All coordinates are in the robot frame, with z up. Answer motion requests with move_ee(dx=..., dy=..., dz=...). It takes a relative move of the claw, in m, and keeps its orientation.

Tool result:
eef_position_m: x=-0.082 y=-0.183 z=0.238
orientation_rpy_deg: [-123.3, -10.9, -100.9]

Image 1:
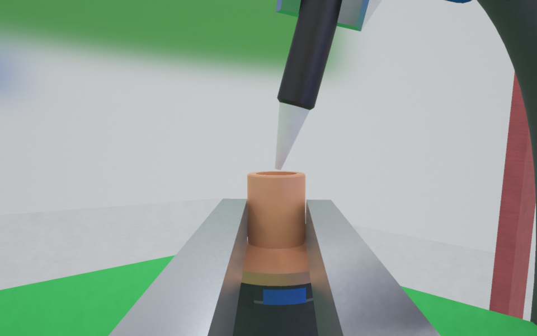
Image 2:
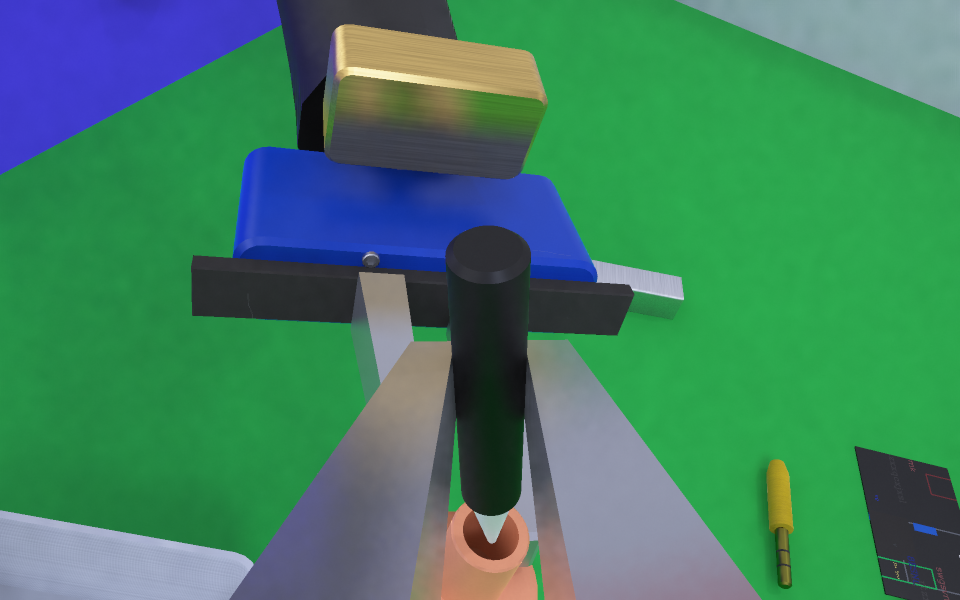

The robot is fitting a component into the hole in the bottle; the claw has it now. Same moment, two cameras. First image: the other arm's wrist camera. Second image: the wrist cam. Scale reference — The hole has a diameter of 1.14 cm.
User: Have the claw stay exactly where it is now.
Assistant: move_ee(dx=0.000, dy=0.000, dz=0.000)
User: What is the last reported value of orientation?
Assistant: [-123.3, -10.9, -100.9]
